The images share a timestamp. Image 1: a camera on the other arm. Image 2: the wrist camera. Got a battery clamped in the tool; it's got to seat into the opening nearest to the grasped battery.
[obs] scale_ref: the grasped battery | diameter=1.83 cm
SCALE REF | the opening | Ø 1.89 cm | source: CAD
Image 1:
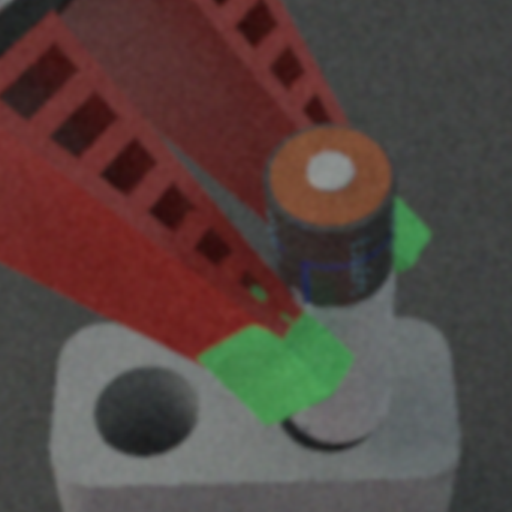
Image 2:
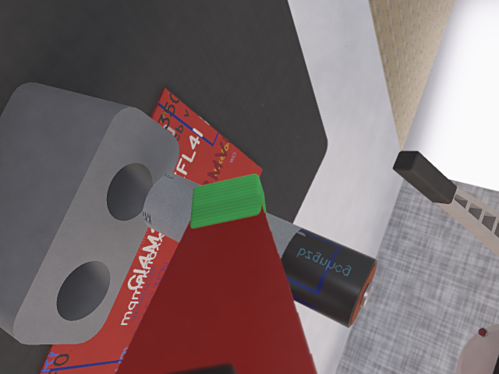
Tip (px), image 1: (337, 394)
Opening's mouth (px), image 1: (327, 406)
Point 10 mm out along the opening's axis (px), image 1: (329, 375)
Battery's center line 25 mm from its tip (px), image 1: (335, 321)
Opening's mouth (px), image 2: (130, 192)
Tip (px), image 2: (163, 200)
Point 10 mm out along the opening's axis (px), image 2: (154, 201)
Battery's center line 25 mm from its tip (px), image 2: (229, 231)
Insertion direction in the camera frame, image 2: [-0.84, -0.27, 0.47]
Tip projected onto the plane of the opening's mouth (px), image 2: (140, 192)
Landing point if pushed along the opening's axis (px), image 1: (336, 424)
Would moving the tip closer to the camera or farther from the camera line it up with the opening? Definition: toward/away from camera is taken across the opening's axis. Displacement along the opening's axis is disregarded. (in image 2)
Closer
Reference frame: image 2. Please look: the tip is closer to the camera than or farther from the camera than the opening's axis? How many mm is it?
3.8 mm farther
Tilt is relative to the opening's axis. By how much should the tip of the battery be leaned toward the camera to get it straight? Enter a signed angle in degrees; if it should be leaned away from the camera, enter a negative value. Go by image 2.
-5°
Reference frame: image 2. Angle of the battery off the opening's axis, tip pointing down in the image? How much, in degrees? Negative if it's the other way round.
-3
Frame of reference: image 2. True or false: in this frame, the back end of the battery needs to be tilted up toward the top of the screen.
True
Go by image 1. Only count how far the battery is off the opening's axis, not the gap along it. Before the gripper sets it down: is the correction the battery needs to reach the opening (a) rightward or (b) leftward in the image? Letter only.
b
